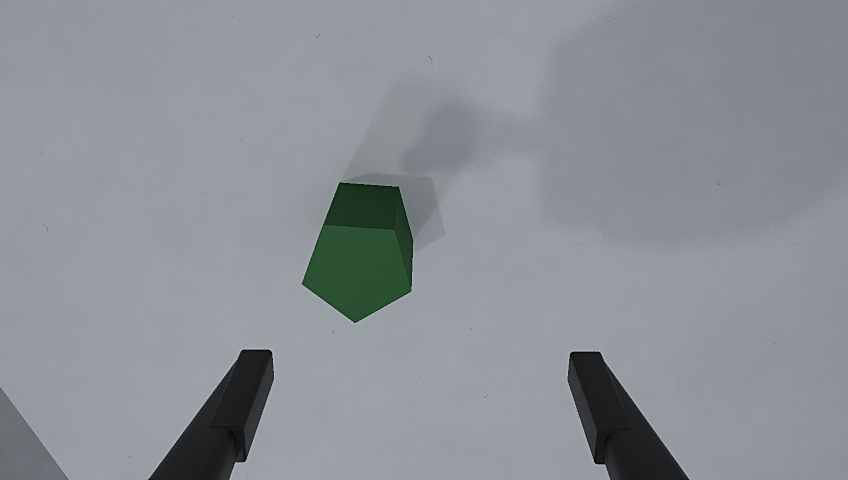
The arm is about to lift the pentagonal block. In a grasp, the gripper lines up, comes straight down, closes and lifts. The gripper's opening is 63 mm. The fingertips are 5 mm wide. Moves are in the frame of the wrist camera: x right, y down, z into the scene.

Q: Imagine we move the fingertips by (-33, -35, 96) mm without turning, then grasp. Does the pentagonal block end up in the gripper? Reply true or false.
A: true

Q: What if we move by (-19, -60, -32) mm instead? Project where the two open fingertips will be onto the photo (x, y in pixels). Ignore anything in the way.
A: (123, 47) and (491, 49)

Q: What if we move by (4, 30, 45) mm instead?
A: (321, 447) and (551, 448)

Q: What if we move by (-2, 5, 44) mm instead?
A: (299, 357) and (530, 359)
